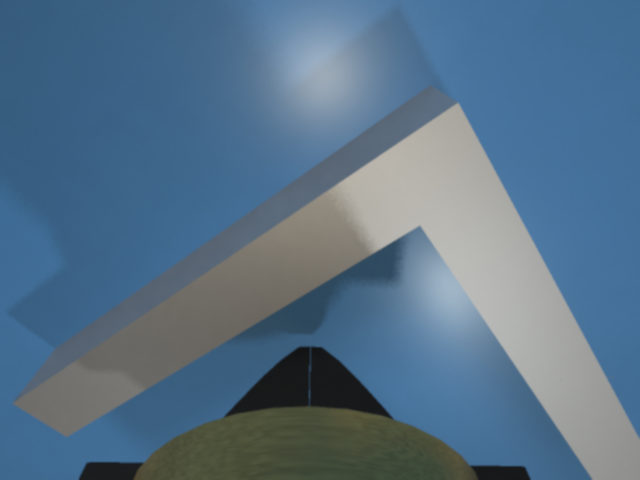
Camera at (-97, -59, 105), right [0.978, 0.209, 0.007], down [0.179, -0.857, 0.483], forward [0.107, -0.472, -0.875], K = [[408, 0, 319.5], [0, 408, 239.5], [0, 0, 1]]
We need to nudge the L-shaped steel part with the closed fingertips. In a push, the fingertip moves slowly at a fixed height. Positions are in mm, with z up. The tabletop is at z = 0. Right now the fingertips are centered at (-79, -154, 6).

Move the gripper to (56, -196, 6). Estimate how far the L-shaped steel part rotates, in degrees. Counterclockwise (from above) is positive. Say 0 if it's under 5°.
0

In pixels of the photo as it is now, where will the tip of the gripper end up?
(612, 476)
